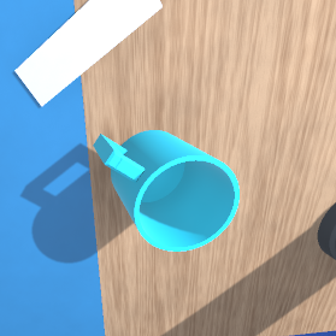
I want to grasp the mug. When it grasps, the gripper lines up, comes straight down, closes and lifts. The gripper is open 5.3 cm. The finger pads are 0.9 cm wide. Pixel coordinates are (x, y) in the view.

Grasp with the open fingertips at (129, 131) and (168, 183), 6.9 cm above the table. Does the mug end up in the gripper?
Yes
